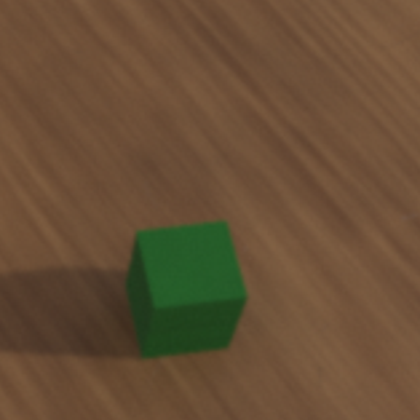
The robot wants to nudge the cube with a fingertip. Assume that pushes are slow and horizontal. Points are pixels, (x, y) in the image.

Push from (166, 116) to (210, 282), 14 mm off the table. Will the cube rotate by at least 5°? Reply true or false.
true
